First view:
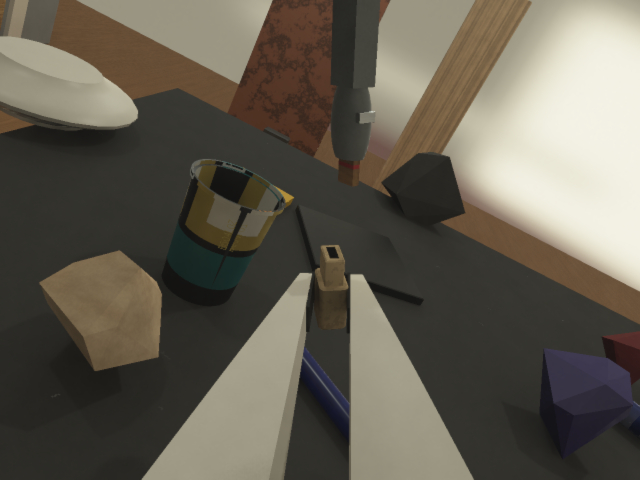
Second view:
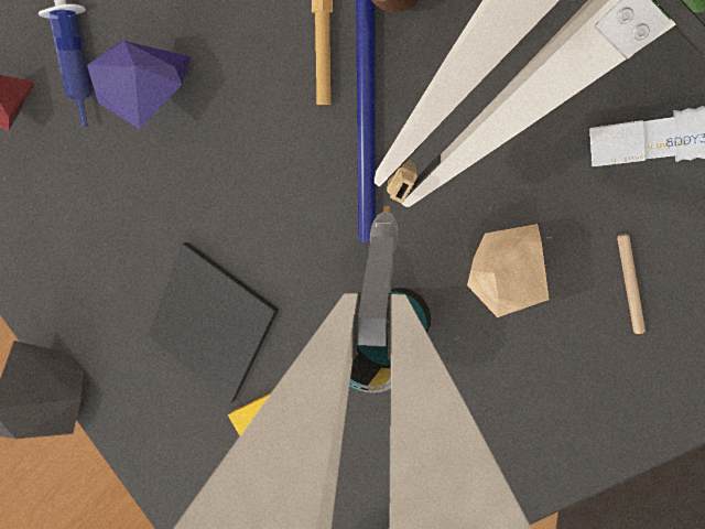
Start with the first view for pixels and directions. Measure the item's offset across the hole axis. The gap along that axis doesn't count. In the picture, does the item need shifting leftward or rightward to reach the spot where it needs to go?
It needs shifting leftward.

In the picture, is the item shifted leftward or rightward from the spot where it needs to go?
It's shifted rightward.

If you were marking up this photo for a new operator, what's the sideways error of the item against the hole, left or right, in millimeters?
Right, 3.5 mm

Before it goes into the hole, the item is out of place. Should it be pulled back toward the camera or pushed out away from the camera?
Pulled back

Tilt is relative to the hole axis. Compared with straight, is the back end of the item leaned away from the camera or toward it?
Away from the camera

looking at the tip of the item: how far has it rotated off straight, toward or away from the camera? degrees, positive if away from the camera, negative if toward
-5°

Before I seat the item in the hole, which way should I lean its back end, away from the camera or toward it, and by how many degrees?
Toward the camera, by 5 degrees.
